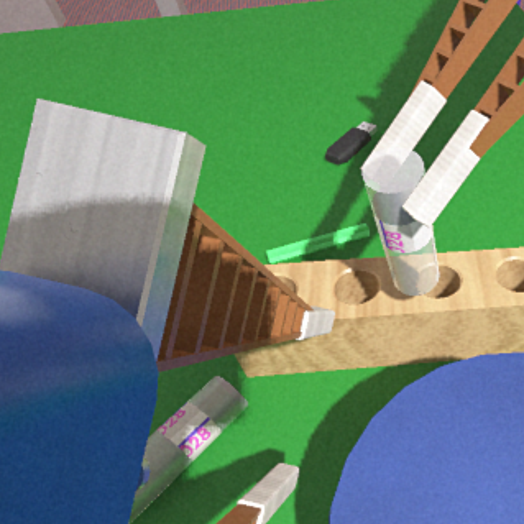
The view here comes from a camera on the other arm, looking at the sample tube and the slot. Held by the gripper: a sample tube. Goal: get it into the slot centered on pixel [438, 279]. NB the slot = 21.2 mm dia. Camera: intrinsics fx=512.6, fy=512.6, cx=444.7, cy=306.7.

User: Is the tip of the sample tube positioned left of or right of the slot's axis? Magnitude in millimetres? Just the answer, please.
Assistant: left, 10 mm
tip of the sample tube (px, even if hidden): [416, 276]
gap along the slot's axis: 15 mm

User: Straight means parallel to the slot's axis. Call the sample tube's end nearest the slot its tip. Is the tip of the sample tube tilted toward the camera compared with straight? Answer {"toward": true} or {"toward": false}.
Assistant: {"toward": false}

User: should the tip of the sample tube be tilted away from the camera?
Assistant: no
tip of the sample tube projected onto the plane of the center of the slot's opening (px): [417, 299]
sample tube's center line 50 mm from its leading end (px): [399, 199]
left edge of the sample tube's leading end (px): [395, 278]

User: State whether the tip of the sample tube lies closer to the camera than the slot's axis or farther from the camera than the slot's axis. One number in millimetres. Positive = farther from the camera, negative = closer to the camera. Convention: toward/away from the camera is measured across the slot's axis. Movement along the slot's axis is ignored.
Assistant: -12

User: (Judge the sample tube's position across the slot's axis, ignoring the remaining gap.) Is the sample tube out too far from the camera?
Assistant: No
